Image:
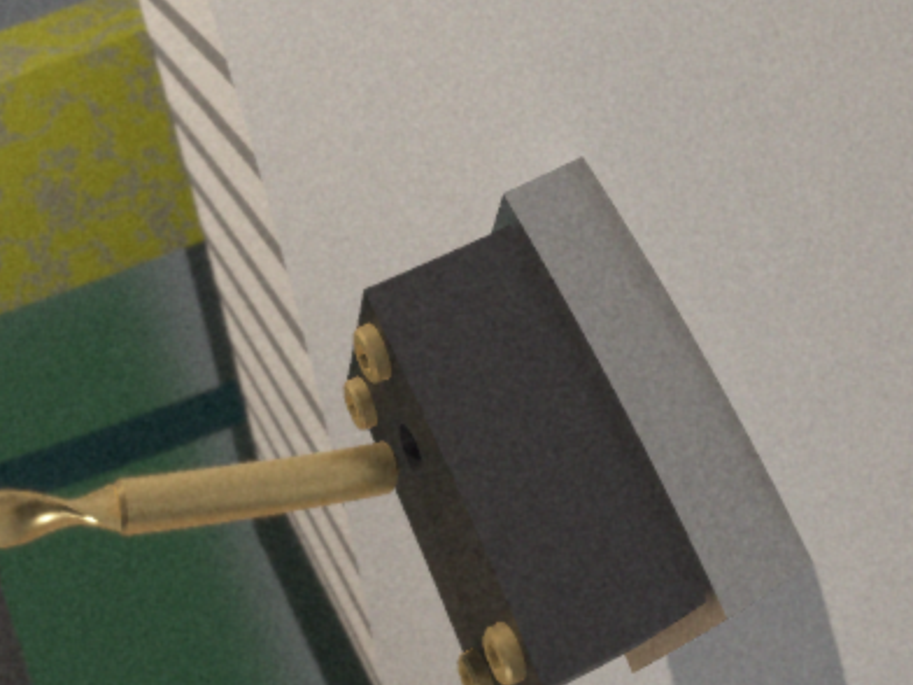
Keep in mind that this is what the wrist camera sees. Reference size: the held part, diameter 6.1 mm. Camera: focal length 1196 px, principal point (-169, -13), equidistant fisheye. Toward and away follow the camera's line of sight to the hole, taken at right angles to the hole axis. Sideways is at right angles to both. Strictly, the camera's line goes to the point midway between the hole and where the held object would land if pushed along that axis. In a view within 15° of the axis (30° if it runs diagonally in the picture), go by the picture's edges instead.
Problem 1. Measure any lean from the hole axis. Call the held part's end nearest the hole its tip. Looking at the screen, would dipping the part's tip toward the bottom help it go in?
No
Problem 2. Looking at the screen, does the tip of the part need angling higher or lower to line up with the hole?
Higher
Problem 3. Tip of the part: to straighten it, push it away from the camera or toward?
Toward
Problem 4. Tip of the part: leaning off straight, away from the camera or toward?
Away
